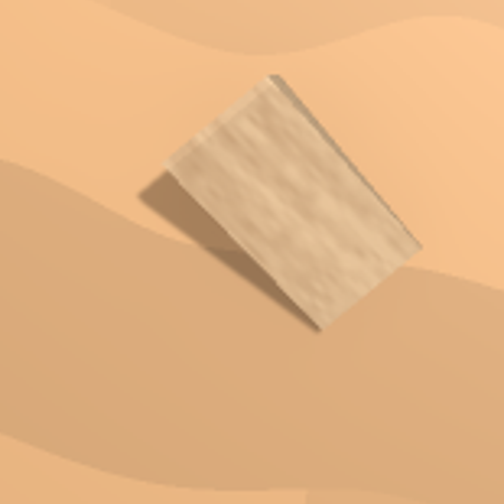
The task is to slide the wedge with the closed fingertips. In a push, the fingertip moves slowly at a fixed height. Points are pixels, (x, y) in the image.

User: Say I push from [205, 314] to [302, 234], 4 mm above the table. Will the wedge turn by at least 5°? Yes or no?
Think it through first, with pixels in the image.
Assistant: In the image, it goes mostly right.
The center of mass is at [280, 183].
The push's line passes below the center of mass.
Pushing right, below the center of mass, turns it counterclockwise.
Answer: Yes
